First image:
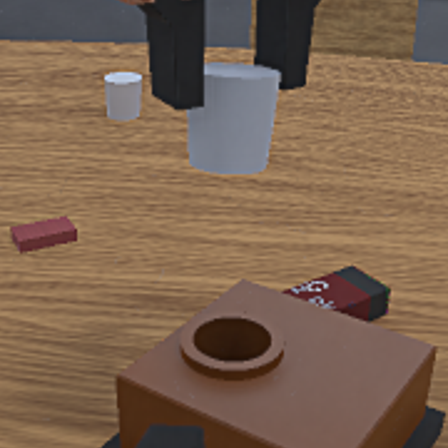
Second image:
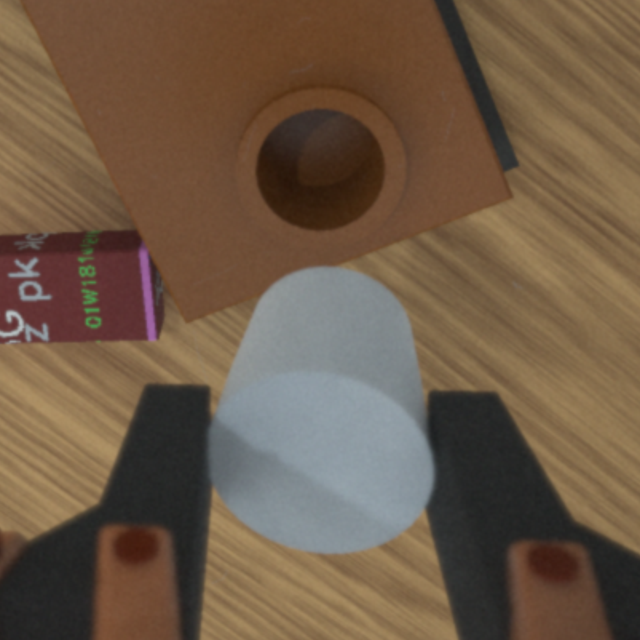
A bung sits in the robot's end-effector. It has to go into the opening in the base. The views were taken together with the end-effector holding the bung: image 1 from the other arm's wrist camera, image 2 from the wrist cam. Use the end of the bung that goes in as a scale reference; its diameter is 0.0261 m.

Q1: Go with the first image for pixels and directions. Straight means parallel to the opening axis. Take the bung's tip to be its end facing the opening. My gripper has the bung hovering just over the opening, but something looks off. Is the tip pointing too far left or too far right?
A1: Too far left.
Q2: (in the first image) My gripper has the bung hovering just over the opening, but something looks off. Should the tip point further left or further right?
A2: Further right.
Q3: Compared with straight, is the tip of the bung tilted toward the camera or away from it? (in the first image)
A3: The tip is tilted 8° toward the camera.
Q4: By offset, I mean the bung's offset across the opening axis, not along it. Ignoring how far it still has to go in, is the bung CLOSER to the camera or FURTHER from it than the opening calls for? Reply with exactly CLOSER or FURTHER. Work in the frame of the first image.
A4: FURTHER
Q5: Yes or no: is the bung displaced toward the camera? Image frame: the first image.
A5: No
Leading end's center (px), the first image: [227, 163]
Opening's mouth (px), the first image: [232, 338]
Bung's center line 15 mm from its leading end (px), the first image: [230, 115]
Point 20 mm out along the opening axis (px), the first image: [233, 287]
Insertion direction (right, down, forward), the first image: [-0.06, 0.88, 0.47]
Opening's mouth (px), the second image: [319, 171]
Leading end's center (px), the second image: [330, 336]
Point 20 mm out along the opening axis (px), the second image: [323, 204]
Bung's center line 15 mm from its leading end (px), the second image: [323, 397]
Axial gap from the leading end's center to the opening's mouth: 60.3 mm
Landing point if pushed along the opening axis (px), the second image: [317, 199]
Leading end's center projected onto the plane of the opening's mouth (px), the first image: [223, 329]
